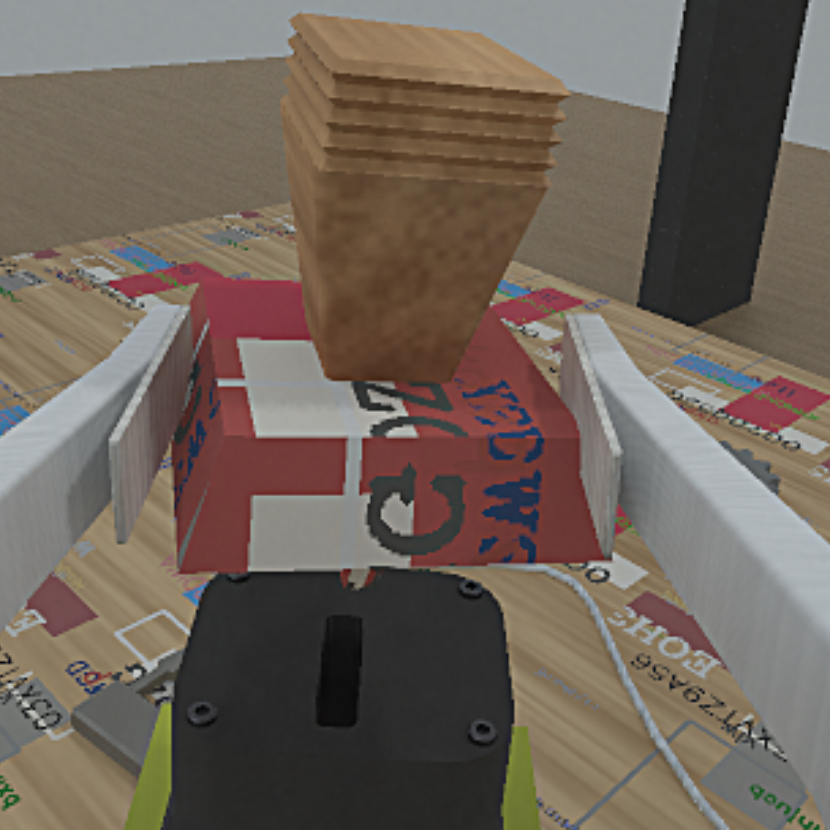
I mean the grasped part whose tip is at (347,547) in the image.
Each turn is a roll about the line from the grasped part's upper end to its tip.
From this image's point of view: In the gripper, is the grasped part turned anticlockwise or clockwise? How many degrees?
Anticlockwise, 14°
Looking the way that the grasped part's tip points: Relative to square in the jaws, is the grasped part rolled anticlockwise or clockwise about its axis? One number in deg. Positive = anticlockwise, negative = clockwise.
+14
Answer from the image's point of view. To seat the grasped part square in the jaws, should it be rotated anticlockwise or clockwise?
Clockwise
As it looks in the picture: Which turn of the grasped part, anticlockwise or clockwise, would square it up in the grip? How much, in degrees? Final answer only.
Clockwise, 14°
